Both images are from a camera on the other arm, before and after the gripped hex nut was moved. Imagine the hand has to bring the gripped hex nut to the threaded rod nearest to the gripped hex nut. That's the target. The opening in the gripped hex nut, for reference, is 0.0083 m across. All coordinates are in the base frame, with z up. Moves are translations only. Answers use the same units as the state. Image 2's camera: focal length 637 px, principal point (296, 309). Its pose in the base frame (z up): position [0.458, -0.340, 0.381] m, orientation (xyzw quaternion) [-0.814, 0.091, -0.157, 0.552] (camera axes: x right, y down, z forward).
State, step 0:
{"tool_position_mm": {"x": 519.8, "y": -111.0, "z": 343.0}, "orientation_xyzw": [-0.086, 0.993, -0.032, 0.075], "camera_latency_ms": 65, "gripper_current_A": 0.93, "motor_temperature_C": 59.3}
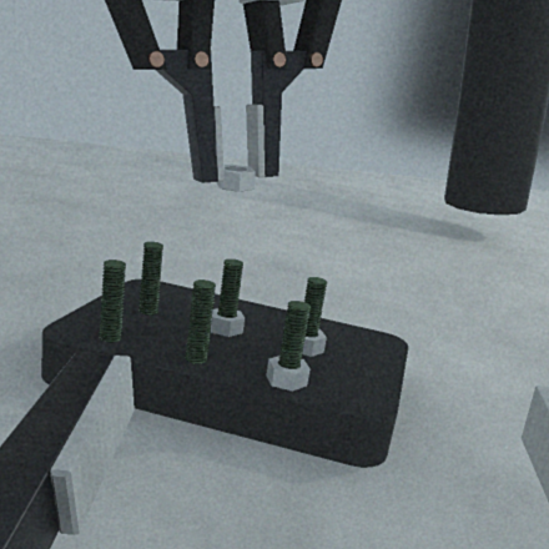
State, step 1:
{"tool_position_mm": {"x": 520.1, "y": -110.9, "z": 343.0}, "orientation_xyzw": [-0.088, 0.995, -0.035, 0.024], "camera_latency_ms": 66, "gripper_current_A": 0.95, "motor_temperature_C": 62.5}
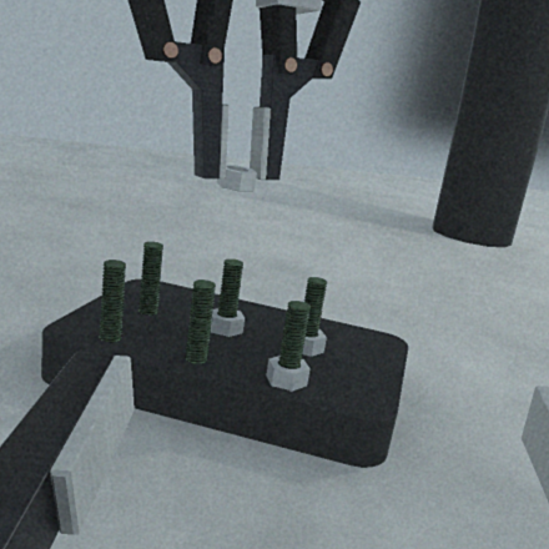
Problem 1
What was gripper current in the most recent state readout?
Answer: 0.95 A
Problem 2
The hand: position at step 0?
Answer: {"x": 519.8, "y": -111.0, "z": 343.0}
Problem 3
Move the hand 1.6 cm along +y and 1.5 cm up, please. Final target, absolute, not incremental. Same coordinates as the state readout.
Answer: {"x": 520.1, "y": -94.9, "z": 358.0}
